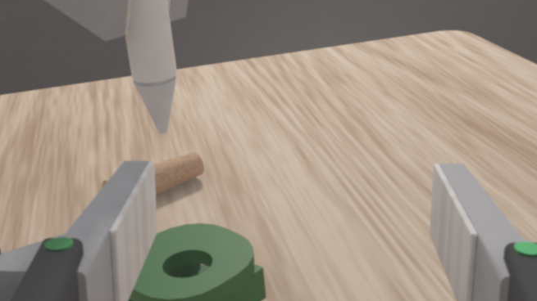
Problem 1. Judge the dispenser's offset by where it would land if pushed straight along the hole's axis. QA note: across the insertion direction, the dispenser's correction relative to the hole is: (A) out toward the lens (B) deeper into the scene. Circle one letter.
B
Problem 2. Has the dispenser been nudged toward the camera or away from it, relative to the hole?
Toward it
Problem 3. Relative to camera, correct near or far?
Far
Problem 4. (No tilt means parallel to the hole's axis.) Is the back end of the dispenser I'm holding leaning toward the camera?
Yes.
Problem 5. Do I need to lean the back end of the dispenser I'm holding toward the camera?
No.
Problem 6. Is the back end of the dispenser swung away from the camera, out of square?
No
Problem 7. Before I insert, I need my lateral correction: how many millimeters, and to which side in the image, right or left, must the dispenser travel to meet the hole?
1.6 mm, right
